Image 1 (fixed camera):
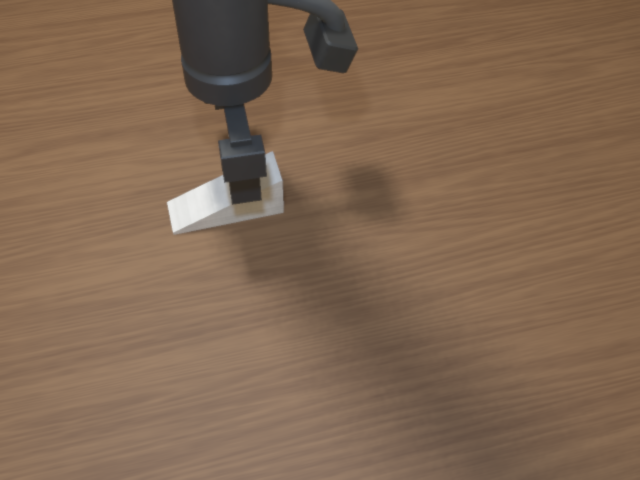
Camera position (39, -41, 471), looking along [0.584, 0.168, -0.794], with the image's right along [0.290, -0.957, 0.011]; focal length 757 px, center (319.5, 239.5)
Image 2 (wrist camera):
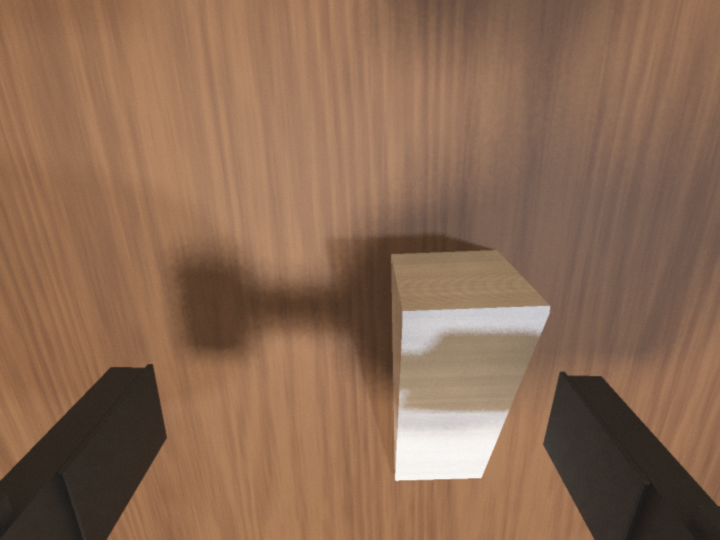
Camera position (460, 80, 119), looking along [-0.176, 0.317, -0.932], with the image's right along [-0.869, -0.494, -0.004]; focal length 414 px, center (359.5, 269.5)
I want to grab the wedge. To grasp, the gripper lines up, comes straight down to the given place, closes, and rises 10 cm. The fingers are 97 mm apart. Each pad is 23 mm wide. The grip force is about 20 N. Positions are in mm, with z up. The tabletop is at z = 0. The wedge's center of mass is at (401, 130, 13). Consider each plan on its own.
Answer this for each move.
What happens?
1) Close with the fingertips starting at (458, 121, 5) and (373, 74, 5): It's held firmly, and lifts cleanly.
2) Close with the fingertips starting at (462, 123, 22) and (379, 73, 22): It's held firmly, and lifts cleanly.
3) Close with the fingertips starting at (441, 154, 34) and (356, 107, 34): The fingers miss it, and close on air.
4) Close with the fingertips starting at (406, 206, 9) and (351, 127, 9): It slips out of the fingers as they lift.
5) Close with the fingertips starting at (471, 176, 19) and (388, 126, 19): A finger hits the wedge on the way in.
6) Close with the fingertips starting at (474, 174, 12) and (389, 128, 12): A finger hits the wedge on the way in.
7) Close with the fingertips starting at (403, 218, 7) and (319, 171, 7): The fingers miss it, and close on air.
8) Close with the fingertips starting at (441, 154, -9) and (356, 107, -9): A finger hits the table on the way in.
